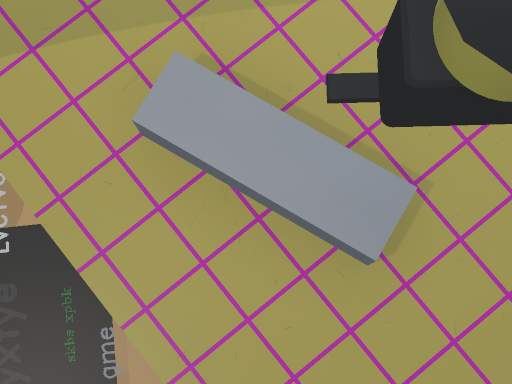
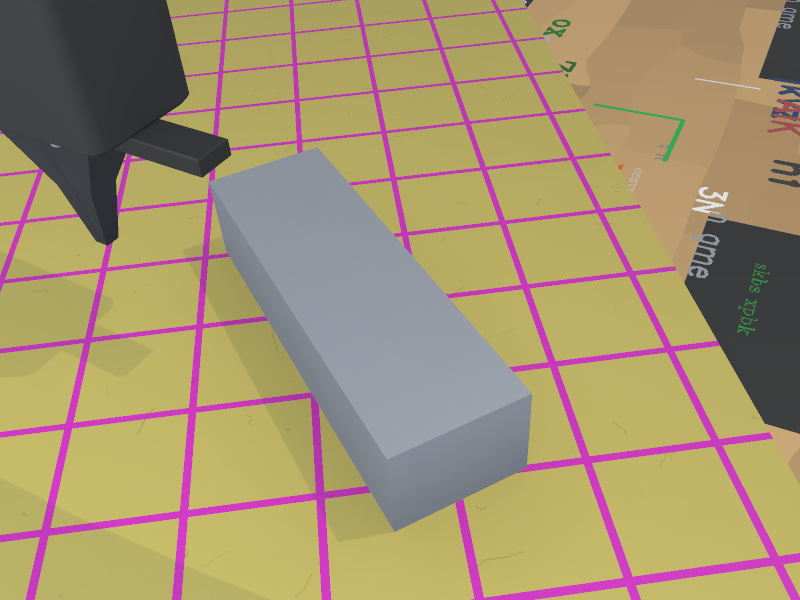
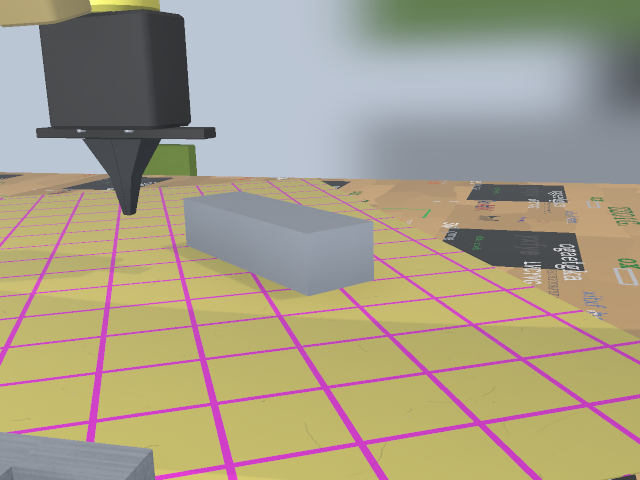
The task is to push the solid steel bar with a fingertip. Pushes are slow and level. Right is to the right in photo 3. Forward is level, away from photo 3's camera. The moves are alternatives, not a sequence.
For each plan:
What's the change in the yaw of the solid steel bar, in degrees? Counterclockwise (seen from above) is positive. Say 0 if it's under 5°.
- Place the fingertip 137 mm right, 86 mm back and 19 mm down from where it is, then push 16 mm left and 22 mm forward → 0
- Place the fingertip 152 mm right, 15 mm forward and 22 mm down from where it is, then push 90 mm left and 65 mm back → -50
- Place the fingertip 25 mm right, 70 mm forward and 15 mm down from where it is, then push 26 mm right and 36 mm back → 0
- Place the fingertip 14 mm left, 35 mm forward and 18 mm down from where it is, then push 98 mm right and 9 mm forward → -30
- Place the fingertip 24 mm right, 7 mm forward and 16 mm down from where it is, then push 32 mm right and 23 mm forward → -20
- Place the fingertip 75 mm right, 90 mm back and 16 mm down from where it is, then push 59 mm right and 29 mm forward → 24
